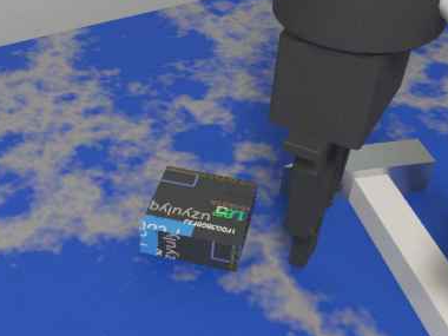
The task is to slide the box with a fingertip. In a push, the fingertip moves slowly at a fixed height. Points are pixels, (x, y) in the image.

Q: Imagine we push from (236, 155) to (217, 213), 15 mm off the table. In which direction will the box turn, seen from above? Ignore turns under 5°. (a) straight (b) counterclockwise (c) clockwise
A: c
